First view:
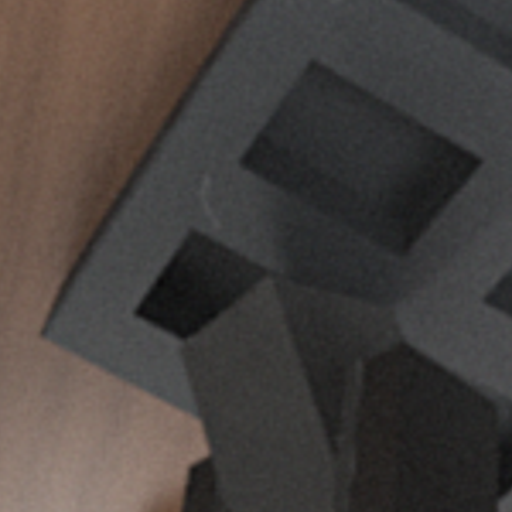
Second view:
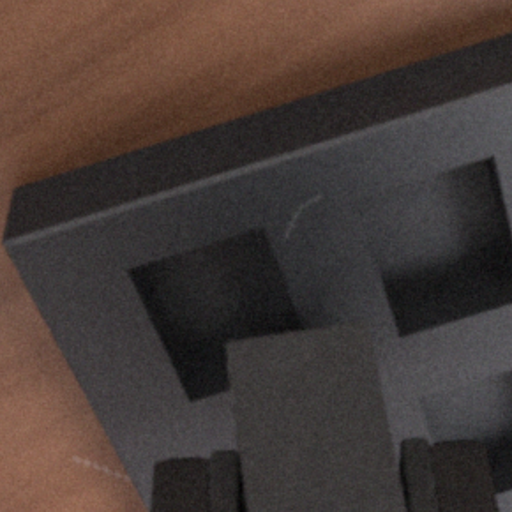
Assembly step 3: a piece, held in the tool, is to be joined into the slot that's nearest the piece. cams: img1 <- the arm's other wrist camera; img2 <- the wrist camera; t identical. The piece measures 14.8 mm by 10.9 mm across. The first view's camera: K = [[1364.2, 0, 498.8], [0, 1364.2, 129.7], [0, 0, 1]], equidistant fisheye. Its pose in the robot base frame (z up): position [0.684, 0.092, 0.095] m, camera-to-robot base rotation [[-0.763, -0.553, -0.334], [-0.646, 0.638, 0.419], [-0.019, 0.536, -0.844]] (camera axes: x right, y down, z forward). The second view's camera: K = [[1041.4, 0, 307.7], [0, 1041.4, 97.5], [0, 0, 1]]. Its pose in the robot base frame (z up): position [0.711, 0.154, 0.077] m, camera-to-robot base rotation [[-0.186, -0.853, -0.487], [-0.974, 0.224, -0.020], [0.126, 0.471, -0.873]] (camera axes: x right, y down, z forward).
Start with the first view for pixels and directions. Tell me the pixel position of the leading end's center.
[287, 326]
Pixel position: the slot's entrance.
[240, 315]
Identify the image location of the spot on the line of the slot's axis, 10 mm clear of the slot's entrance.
[220, 396]
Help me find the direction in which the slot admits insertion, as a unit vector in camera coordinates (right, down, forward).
[0.02, -0.54, 0.84]
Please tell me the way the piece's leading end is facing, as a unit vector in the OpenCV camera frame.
[-0.36, -0.77, 0.53]
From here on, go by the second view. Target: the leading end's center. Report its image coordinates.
[294, 357]
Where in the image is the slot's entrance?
[225, 318]
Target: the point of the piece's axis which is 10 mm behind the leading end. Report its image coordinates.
[315, 485]
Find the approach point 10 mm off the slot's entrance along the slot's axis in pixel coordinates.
[232, 405]
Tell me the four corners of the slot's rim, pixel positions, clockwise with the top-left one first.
[126, 269], [264, 227], [316, 363], [189, 402]
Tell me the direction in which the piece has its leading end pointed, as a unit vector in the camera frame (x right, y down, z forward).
[-0.17, -0.86, 0.49]
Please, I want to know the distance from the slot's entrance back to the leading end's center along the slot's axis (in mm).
4.1 mm
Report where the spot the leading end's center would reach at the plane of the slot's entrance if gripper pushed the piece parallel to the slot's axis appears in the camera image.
[288, 324]
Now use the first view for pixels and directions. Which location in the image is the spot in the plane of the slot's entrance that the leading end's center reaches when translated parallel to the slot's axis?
[294, 294]
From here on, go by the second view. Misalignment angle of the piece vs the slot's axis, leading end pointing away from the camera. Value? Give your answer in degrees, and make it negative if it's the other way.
-32
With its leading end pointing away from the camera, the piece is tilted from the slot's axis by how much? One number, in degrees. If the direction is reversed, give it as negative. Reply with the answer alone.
-32
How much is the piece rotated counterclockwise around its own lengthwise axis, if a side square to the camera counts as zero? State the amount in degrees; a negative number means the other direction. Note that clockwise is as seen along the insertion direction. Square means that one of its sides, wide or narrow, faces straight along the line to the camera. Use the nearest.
-4
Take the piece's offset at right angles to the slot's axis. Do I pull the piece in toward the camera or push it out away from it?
Pull it in toward the camera, 1.6 mm.
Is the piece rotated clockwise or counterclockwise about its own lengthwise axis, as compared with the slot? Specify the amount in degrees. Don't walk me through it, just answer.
Clockwise, 13°
